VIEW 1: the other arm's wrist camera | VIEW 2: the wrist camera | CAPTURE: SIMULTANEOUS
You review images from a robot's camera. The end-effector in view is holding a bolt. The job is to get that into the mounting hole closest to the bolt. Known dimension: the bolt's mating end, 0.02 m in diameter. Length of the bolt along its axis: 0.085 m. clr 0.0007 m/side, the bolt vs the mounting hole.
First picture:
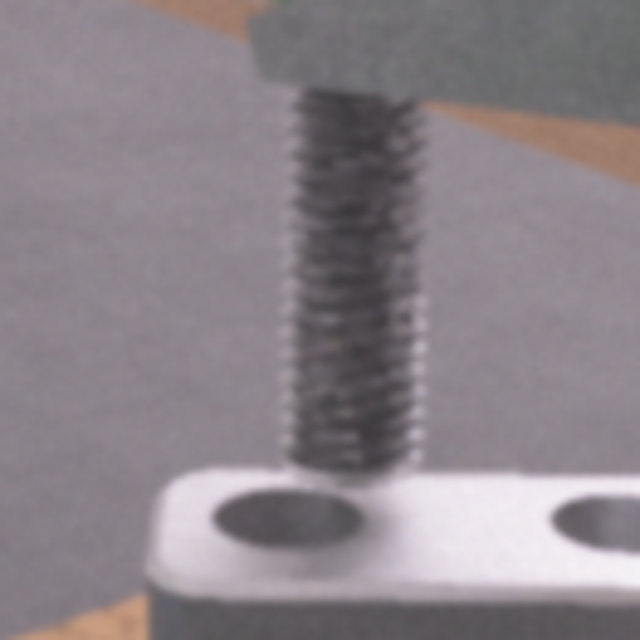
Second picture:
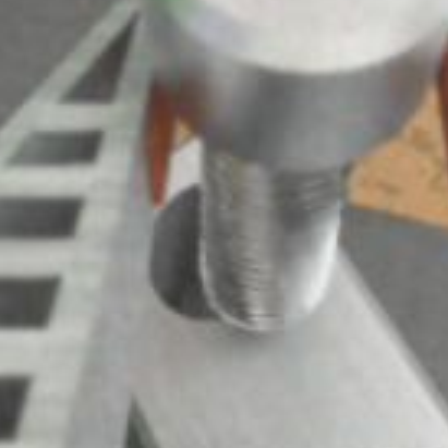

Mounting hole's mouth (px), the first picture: [288, 517]
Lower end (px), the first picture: [350, 468]
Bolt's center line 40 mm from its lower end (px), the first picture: [355, 185]
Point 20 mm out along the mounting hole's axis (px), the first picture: [291, 382]
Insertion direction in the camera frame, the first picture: [-0.06, 0.93, 0.37]
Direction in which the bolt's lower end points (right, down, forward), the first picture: [-0.04, 0.96, 0.27]
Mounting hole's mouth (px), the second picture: [212, 246]
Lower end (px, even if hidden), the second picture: [264, 264]
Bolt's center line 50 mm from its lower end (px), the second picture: [284, 100]
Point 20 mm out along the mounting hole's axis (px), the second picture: [202, 202]
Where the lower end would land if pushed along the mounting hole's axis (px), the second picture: [265, 275]
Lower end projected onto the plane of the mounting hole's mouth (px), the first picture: [349, 504]
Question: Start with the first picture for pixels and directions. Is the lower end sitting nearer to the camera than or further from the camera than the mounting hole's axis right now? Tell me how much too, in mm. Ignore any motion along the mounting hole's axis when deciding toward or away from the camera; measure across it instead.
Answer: Further, 5 mm
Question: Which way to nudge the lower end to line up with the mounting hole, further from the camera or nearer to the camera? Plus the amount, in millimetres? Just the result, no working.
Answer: Nearer, 5 mm
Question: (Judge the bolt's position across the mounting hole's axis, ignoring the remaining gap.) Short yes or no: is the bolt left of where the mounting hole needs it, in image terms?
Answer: No
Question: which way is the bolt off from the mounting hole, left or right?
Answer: right
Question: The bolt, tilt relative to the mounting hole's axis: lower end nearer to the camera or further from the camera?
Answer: Nearer
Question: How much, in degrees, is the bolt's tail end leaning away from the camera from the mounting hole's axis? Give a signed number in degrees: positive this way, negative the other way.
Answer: 6
